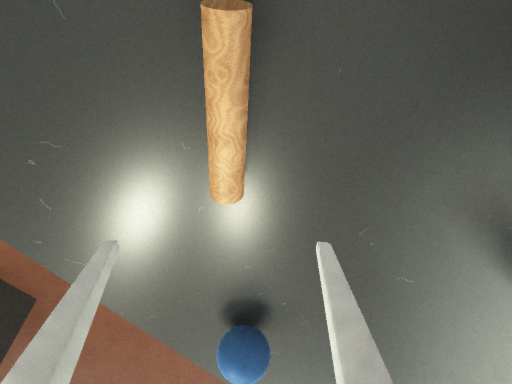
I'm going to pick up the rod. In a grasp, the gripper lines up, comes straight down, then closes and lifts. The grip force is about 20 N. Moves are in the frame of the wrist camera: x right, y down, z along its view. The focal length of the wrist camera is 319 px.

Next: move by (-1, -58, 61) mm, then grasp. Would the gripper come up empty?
No
